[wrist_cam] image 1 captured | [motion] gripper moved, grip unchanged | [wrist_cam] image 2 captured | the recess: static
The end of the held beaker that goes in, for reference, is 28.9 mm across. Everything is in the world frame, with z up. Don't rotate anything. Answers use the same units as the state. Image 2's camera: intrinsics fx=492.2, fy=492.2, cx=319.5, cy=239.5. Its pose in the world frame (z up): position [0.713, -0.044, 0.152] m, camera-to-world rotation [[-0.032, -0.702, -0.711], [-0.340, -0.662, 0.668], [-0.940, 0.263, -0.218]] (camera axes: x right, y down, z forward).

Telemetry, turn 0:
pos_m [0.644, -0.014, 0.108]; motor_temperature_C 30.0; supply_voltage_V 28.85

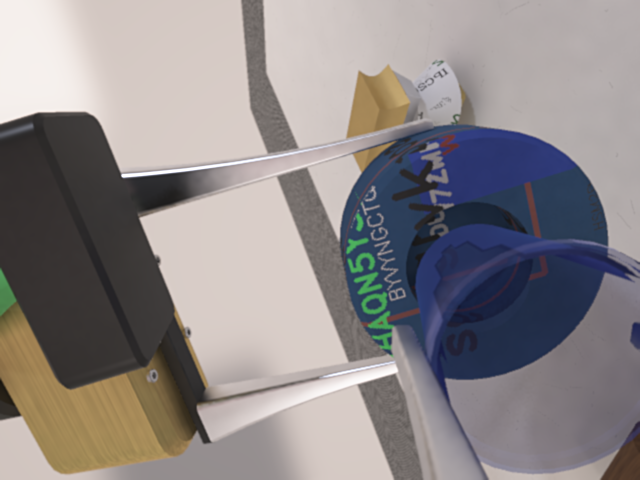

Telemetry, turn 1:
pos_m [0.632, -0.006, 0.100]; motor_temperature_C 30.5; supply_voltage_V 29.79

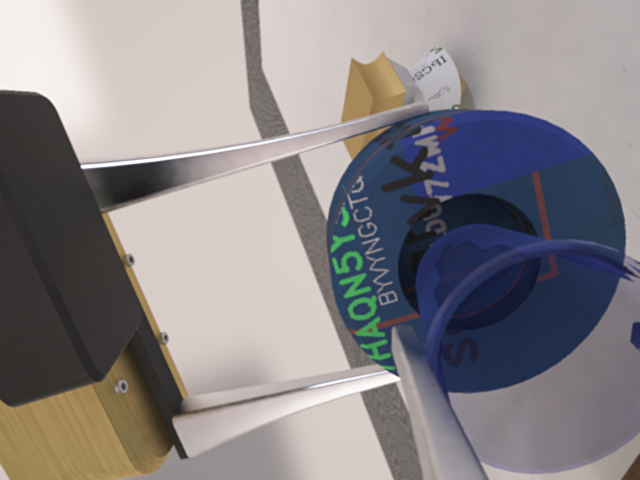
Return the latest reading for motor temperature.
30.5 C

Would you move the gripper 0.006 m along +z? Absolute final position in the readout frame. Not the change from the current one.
[0.632, -0.006, 0.106]
